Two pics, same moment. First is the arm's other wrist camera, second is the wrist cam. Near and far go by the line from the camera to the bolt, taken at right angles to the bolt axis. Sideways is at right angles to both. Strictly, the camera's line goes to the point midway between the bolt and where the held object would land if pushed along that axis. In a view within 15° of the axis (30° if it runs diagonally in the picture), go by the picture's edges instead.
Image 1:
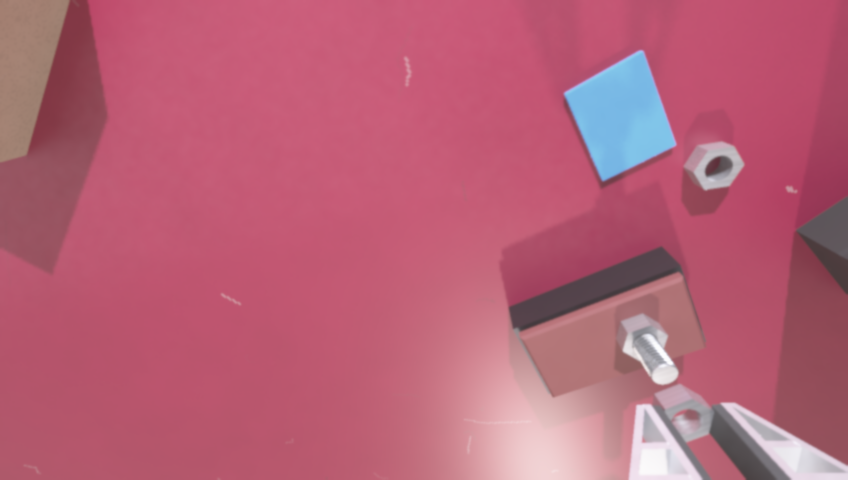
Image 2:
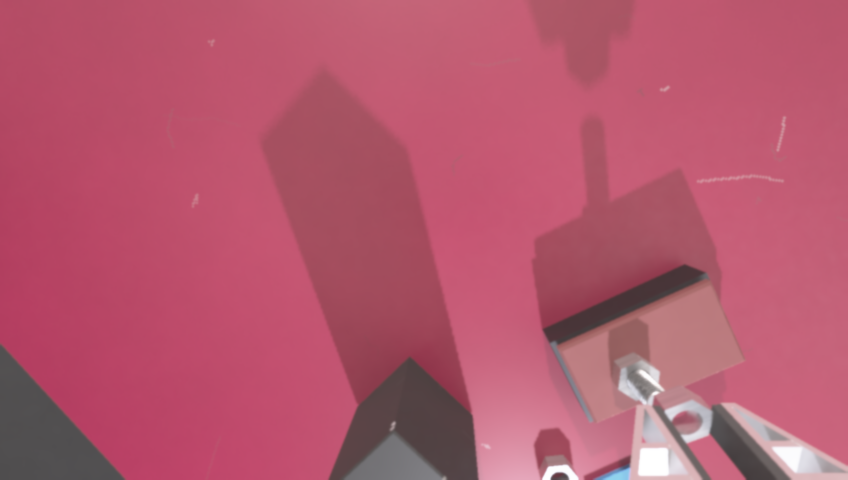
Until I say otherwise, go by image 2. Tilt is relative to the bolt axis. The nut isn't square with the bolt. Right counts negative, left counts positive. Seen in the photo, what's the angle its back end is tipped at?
5.6°

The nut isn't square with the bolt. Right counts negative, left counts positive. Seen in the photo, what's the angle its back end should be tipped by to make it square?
-5.6°

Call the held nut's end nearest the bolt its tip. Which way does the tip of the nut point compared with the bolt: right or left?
Right

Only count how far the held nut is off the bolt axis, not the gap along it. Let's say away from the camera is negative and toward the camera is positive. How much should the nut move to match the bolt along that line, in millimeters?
-3 mm

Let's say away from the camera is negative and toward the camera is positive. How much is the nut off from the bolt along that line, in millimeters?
+3 mm

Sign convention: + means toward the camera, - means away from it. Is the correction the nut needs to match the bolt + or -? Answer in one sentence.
The correction is -.

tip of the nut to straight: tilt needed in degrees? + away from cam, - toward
+6.1°

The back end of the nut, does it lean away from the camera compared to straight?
Yes

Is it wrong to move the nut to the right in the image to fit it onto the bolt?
Yes

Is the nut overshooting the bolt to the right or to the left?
right
